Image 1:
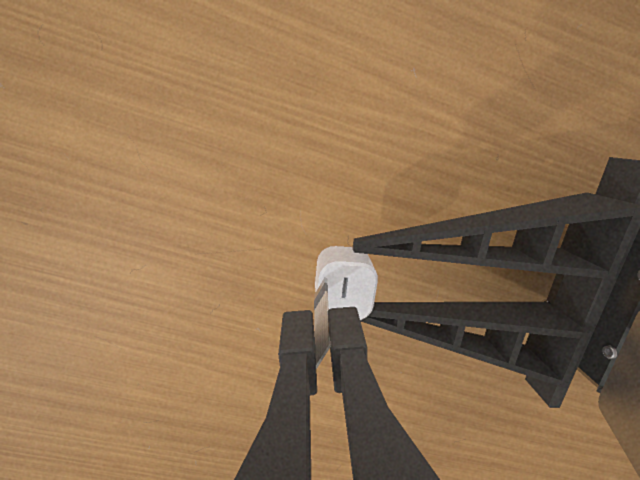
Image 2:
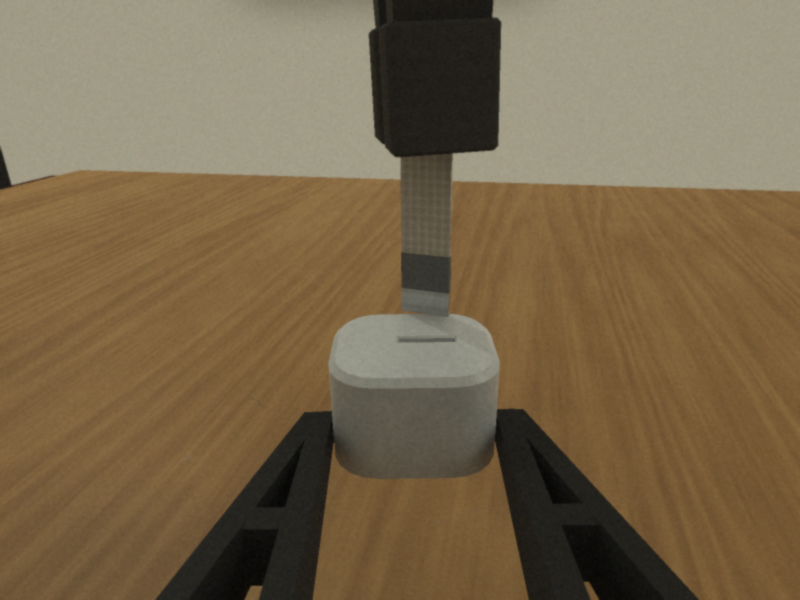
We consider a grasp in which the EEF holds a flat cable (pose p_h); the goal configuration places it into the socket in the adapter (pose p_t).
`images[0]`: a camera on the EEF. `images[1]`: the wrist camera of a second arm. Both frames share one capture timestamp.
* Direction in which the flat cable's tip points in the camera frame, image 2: [0.01, 0.93, 0.36]
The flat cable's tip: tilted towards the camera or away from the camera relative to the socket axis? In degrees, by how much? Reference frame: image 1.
Away, 1 deg
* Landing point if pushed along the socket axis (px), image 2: (425, 313)
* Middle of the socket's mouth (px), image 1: (344, 288)
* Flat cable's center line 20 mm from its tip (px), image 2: (426, 190)
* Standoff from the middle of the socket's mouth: 0.2 mm
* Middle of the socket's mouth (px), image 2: (426, 338)
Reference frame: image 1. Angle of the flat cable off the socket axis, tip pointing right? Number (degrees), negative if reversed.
+2
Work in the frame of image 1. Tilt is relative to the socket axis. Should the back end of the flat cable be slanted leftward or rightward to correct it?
It should be slanted rightward.
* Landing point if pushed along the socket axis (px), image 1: (320, 286)
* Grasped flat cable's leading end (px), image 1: (320, 286)
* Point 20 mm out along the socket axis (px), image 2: (427, 208)
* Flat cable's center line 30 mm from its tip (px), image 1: (322, 339)
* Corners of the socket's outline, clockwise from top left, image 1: (344, 277), (348, 278), (345, 298), (341, 298)
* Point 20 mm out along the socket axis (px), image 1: (352, 320)
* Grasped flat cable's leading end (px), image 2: (425, 312)
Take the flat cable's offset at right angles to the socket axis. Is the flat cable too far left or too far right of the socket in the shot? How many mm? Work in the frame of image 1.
Left, 8.6 mm
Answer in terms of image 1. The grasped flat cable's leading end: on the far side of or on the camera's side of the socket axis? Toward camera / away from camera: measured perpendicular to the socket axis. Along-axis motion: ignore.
Camera's side
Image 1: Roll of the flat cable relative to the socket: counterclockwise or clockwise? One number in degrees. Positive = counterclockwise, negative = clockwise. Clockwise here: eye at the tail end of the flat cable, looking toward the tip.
-22
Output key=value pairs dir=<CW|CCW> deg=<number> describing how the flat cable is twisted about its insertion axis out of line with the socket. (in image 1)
dir=CW deg=22
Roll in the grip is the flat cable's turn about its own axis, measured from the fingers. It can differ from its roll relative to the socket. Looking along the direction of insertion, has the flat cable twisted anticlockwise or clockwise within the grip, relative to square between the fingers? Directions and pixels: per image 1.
clockwise
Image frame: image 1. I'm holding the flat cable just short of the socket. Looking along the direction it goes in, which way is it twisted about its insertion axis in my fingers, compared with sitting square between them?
Clockwise
